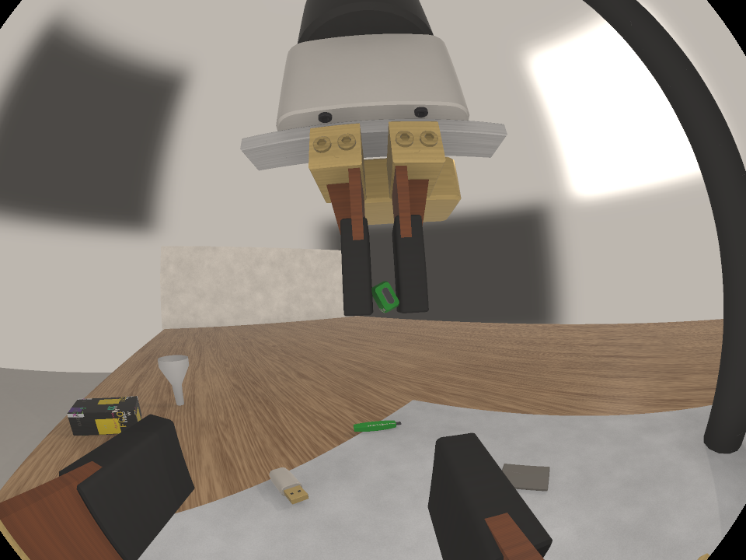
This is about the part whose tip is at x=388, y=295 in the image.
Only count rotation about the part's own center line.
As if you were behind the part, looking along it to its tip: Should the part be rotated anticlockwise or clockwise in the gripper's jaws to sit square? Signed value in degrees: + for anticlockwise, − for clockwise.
26
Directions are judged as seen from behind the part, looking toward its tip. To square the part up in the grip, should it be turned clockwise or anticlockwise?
anticlockwise
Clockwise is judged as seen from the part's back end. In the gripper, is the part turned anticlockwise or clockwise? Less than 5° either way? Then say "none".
clockwise
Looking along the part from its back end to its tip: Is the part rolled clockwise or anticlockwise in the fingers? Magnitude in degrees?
26° clockwise
